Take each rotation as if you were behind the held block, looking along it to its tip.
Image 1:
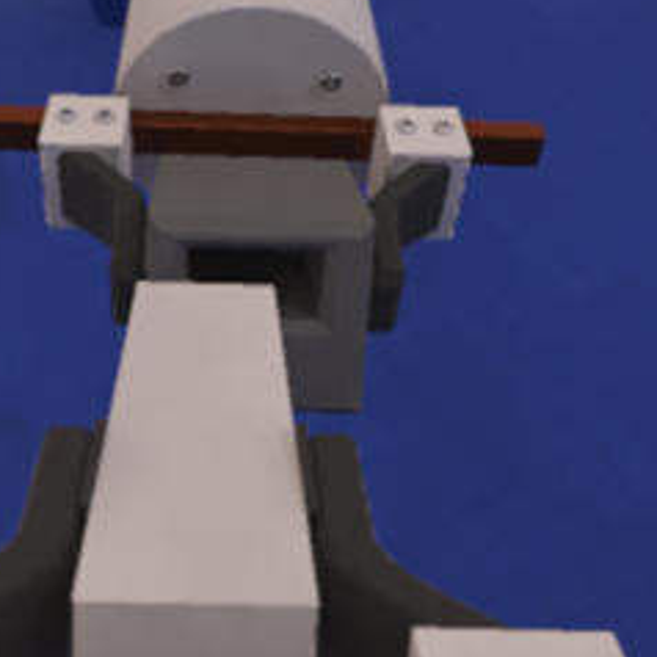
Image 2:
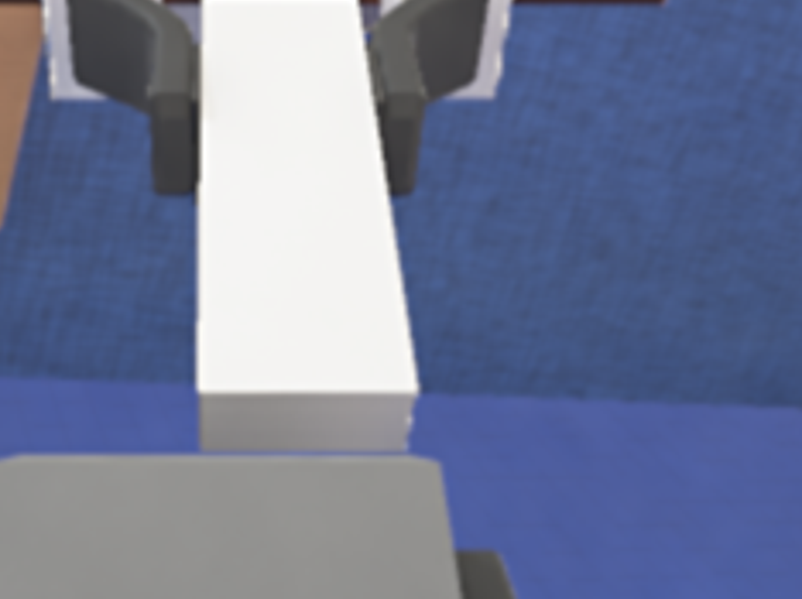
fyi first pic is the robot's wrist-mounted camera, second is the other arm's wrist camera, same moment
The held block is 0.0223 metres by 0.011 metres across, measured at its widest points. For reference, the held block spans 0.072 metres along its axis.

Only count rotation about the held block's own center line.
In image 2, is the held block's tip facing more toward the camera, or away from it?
toward
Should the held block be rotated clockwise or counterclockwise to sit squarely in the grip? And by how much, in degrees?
0.0°
